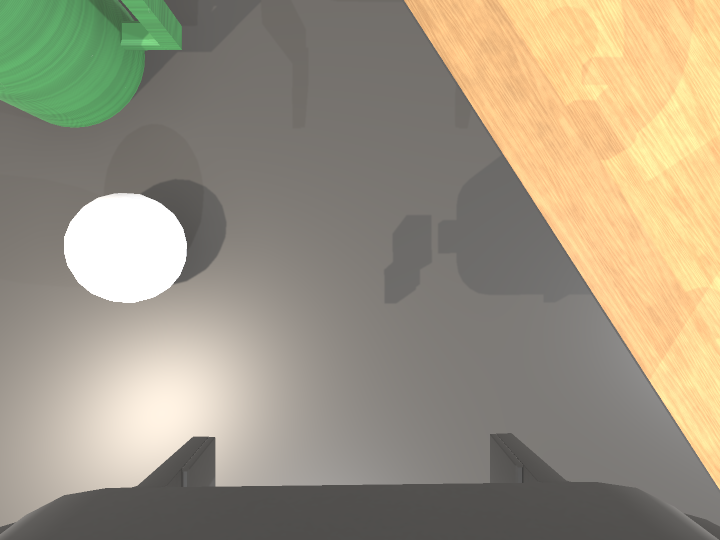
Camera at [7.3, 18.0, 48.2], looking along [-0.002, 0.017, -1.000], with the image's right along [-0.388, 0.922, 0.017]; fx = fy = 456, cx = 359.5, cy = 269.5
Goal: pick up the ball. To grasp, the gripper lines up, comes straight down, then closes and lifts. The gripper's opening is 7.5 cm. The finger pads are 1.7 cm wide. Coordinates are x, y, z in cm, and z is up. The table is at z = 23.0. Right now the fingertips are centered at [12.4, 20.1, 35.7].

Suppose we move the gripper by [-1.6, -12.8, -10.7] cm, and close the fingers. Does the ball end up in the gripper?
Yes.

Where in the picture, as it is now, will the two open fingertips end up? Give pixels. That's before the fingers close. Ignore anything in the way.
[57, 248] and [207, 247]

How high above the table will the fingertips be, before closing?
2.0 cm

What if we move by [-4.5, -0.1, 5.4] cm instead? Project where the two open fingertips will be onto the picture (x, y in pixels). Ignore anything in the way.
[218, 347] and [697, 344]

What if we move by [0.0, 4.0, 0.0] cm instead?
[350, 523] and [621, 519]

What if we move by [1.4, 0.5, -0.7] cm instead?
[218, 509] and [477, 506]

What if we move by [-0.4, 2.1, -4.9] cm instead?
[310, 422] and [506, 420]

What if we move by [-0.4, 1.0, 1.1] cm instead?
[246, 490] and [545, 486]

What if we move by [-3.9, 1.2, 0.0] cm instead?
[310, 351] and [582, 349]

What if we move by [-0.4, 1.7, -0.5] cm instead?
[282, 468] and [543, 465]
